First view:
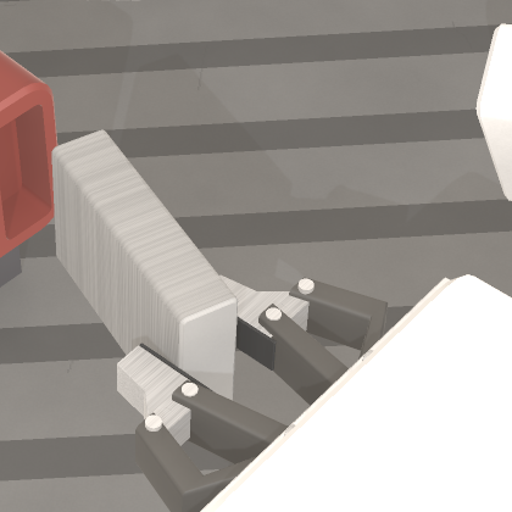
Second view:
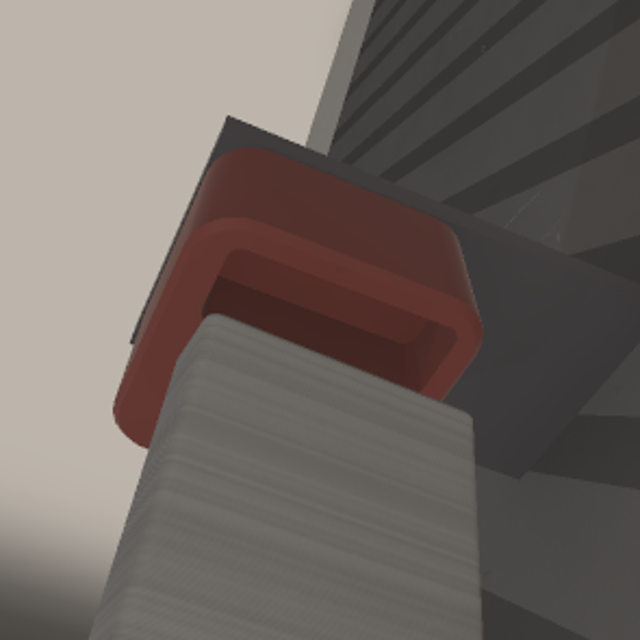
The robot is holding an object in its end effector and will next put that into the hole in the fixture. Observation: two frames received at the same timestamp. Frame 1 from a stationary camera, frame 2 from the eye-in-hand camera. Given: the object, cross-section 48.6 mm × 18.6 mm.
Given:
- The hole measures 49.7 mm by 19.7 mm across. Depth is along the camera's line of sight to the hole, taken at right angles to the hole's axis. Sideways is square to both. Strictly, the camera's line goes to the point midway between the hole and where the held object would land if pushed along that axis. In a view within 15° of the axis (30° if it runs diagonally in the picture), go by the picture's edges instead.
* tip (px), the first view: (79, 193)
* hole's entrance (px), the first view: (23, 173)
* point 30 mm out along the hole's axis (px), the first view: (87, 223)
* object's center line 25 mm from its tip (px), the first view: (117, 245)
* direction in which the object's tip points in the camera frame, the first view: [-0.46, -0.60, 0.65]
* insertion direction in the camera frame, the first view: [-0.67, -0.50, 0.55]
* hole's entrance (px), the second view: (330, 325)
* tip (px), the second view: (324, 386)
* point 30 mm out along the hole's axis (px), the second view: (330, 453)
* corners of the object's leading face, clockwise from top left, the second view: (214, 311), (469, 413), (418, 451), (181, 360)
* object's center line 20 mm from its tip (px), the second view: (308, 509)
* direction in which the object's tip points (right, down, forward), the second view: [0.14, -0.63, 0.77]
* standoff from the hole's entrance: 21 mm
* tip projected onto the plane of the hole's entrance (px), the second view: (325, 303)
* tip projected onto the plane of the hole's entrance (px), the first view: (34, 158)

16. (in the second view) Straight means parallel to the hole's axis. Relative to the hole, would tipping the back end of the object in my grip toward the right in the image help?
Yes

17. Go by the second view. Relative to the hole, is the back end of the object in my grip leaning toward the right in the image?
No

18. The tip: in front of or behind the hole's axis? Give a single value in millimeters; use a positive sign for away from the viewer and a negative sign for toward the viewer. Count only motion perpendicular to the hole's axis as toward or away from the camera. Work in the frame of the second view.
-6

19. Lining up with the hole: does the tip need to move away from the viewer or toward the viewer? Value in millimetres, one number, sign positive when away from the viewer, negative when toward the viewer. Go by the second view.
6

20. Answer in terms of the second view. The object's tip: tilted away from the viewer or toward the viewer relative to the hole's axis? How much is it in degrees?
toward, 12.9 degrees

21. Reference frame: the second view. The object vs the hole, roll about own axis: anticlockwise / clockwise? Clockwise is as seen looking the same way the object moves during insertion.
clockwise

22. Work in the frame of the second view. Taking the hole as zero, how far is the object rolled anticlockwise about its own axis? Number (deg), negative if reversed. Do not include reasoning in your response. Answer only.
-2.3
